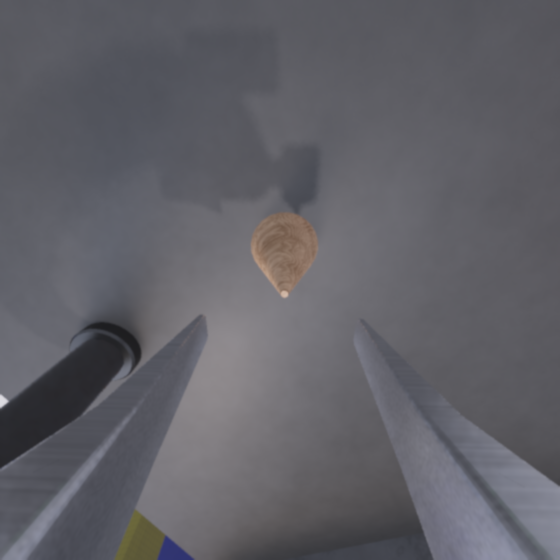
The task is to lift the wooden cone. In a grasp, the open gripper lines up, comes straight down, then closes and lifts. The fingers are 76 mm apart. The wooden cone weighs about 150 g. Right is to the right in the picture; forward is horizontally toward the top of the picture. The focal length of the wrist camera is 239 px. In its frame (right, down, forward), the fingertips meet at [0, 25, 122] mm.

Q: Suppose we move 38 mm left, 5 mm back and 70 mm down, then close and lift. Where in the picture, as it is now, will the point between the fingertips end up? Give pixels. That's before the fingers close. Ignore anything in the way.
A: [233, 282]

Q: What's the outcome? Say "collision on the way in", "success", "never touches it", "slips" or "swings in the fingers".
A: collision on the way in

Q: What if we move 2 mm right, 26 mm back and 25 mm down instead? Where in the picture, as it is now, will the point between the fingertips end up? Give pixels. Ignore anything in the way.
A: [285, 340]

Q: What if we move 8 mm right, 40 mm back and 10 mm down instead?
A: [293, 375]
